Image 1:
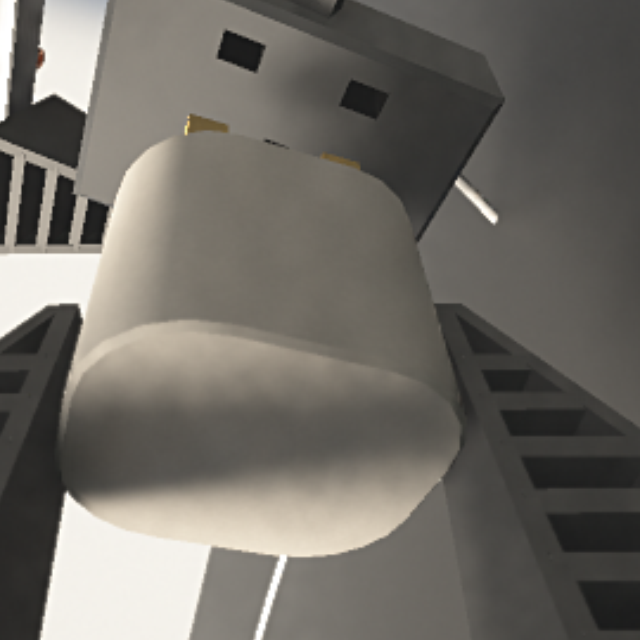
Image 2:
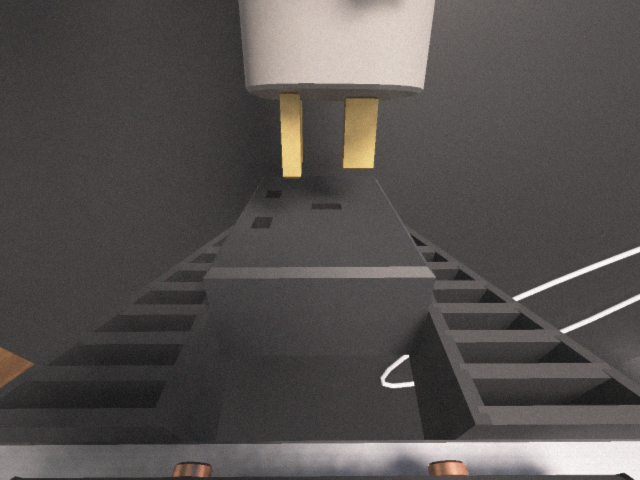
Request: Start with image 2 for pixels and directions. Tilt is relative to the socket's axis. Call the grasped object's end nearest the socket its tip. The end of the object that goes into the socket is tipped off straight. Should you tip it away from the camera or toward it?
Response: away
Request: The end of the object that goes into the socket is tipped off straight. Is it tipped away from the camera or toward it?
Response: toward
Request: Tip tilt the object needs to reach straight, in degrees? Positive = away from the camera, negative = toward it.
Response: +5.3°
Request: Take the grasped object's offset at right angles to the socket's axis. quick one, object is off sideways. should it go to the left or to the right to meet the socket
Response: to the left
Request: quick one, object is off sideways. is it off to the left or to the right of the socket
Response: to the right
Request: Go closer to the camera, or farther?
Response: Farther.
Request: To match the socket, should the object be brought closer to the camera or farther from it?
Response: Farther
